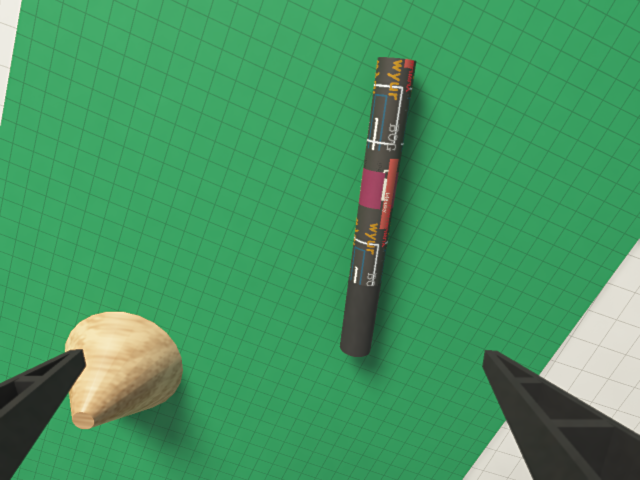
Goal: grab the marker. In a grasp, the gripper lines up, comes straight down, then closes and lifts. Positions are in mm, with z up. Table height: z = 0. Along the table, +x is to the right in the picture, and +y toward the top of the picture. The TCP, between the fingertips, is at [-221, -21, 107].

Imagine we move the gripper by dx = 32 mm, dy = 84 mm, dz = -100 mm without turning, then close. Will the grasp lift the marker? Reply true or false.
false

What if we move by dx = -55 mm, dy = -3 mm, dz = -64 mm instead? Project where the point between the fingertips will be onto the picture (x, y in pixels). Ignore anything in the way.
[160, 267]

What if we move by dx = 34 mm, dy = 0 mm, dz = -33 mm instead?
[394, 297]

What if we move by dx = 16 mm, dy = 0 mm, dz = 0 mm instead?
[344, 358]

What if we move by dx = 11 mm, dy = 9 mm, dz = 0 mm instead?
[325, 326]

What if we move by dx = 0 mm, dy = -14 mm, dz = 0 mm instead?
[285, 401]

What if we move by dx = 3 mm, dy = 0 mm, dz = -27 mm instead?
[301, 306]

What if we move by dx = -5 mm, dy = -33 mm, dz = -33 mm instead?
[279, 380]
